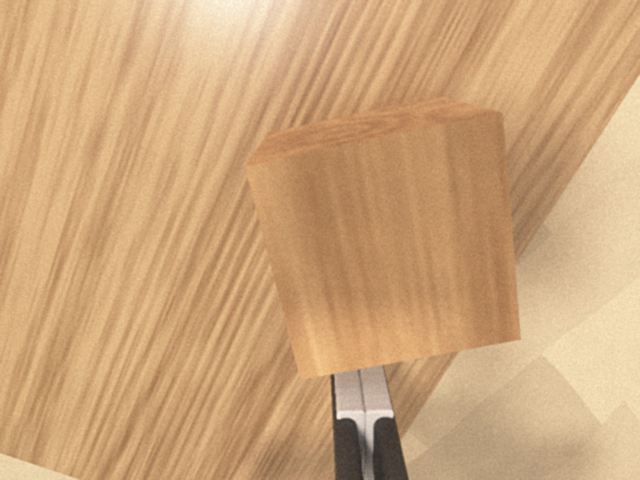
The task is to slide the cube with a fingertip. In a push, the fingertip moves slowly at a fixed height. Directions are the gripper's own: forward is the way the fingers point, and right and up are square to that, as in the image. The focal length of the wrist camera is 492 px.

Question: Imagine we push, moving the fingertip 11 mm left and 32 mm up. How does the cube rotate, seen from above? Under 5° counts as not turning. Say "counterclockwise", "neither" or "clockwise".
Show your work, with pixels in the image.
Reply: The push goes from [354, 363] to [318, 272].
In the image, it goes mostly up.
The center of mass is at [377, 222]. Projected to the push's height, it's at [374, 214].
The push's line passes left of the center of mass.
Pushing up, left of the center of mass, turns it clockwise.
Answer: clockwise
